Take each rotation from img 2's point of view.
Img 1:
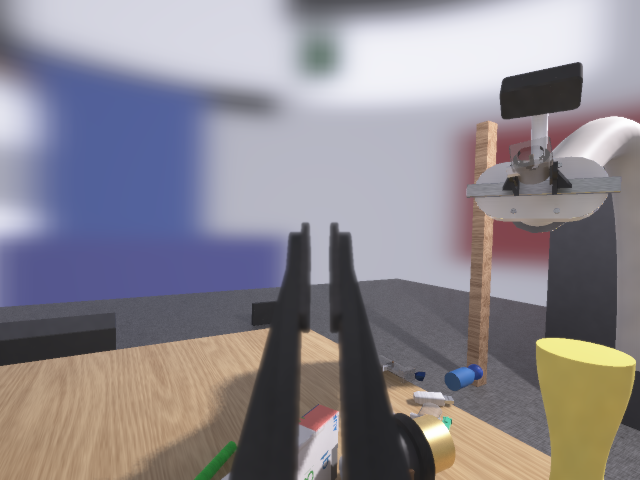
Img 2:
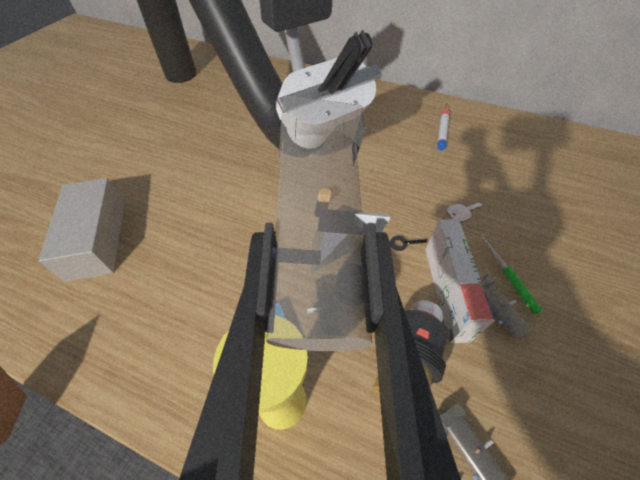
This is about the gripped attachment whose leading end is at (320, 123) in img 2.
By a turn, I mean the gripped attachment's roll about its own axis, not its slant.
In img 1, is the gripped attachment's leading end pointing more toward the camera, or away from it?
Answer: toward

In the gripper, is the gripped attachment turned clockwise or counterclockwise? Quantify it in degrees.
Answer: clockwise, 8 degrees

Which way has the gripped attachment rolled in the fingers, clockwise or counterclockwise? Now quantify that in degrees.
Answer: clockwise, 8 degrees
